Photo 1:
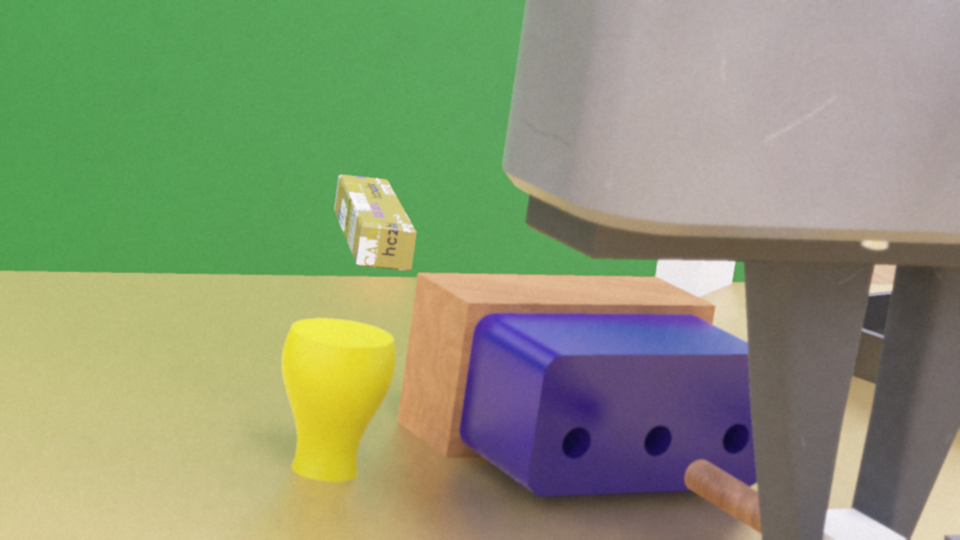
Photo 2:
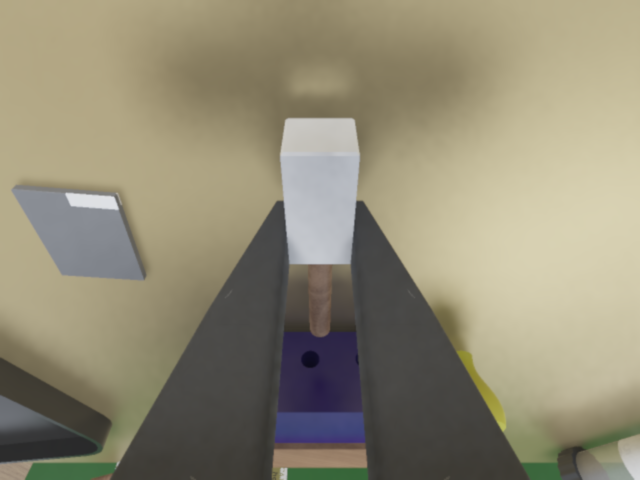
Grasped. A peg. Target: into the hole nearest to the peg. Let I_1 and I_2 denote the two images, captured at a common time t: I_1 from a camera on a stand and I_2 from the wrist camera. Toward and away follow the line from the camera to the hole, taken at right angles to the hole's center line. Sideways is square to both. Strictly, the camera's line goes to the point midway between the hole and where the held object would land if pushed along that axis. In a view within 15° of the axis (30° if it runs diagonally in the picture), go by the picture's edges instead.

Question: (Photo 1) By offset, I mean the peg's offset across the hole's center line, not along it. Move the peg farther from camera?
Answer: Yes
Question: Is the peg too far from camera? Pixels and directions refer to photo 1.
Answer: No
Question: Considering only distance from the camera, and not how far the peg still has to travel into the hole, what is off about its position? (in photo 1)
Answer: It is too close to the camera
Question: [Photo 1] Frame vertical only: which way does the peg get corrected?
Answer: Toward the top
